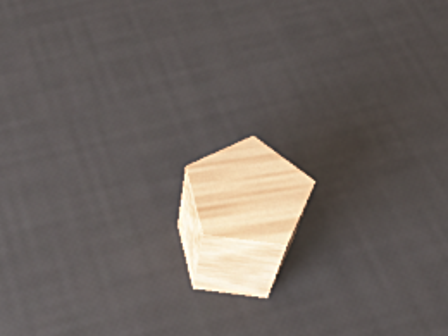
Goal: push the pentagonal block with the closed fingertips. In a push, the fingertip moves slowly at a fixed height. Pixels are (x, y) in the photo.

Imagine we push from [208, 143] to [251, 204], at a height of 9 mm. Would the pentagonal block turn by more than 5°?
Yes.
